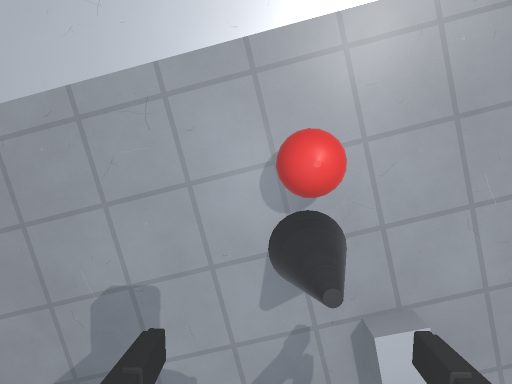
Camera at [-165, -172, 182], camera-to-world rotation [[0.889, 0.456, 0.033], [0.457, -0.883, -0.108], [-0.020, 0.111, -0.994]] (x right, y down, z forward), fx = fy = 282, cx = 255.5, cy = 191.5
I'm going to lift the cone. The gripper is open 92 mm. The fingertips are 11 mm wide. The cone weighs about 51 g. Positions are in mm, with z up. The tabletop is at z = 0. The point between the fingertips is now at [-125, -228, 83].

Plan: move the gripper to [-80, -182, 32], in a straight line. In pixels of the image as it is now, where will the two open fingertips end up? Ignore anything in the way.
[307, 249] and [477, 250]

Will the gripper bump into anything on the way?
Yes.

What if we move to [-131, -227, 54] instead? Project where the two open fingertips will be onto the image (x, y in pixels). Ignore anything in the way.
[175, 297] and [369, 299]

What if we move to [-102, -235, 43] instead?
[224, 324] and [402, 326]

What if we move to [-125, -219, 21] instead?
[208, 263] and [364, 264]

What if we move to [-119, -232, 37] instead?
[201, 299] and [371, 301]

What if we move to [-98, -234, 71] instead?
[226, 364] and [446, 367]

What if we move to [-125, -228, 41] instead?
[192, 292] and [369, 293]

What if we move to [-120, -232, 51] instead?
[192, 313] and [381, 314]

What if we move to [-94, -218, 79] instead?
[251, 348] and [490, 351]
